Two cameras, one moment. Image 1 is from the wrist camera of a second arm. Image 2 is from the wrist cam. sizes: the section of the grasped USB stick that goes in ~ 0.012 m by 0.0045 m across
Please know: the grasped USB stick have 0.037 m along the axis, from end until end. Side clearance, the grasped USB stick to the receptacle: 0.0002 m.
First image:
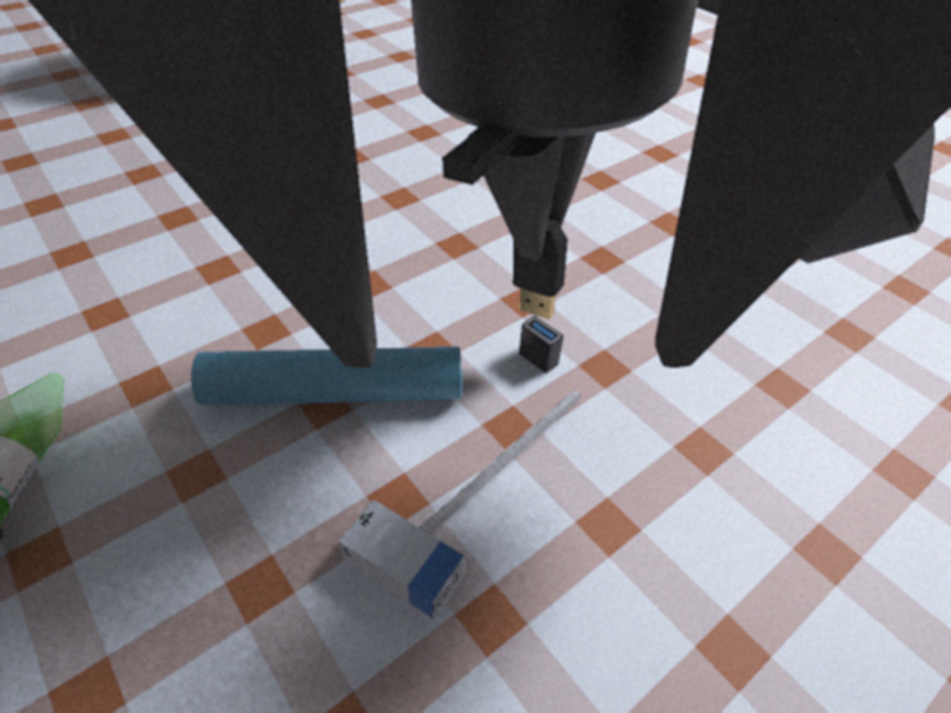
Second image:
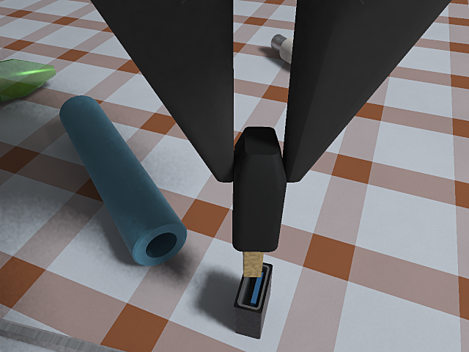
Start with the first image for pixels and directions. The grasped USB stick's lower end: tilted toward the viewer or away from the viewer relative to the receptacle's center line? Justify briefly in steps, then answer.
If it were straight, the grasped USB stick would be seen about 47° from end-on
It's seen about 52° from end-on
Its top leans 52 - 47 = 5° away from the viewer, so its lower end points toward the viewer
=> toward
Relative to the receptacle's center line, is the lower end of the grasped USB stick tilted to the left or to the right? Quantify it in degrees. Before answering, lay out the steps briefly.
Lower end at (536, 312)
20 mm back along its center line: (539, 265)
If it were straight, that would be at (542, 268)
The difference has a component of 4.0 px to the left
At about 2.97 px/mm, that's 4.0 / 2.97 = 1.3 mm
Its top leans asin(1.3 / 20) = 4° that way, so its lower end points to the right
=> 4 deg right
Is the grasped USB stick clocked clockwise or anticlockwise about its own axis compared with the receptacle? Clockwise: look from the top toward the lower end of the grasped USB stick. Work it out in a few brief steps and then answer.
Across its lower end, its midline runs from (521, 307) to (552, 317)
Matched to the receptacle, that would run from (524, 305) to (549, 319)
So it's rolled about 16° anticlockwise
=> anticlockwise
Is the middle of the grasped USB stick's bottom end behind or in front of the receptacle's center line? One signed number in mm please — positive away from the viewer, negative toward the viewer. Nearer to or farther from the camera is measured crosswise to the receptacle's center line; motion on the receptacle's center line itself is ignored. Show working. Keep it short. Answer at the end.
The first image: lower end at (536, 312), receptacle at (542, 330)
The second image: lower end at (251, 258), receptacle at (254, 284)
Let g be the gap along the axis, d the offset away from the first image's camera, and s the offset to the right in the first image
s ≈ -3.0 mm
In the first image it looks 6.1 mm out along the axis: 0.72 g + 0.7 d + 0.01 s = 6.1
In the second image it looks -0.9 mm across the axis (right is positive): 0.91 d + 0.41 s = -0.9
Solving: g = 8.2 mm, d = 0.4 mm
=> 0.4
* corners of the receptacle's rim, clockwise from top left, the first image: (525, 324), (534, 318), (559, 335), (551, 342)
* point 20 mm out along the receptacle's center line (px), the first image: (548, 288)
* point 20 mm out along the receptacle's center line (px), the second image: (255, 240)
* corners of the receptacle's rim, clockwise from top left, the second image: (250, 263), (267, 267), (257, 308), (239, 303)
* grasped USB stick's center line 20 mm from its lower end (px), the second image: (255, 201)
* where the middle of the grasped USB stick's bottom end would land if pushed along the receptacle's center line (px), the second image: (251, 275)
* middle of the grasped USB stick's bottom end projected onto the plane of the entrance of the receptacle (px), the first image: (534, 328)
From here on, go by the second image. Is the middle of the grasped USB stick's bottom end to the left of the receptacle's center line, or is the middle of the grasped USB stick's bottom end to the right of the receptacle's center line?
left
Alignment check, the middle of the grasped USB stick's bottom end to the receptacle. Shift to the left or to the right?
right
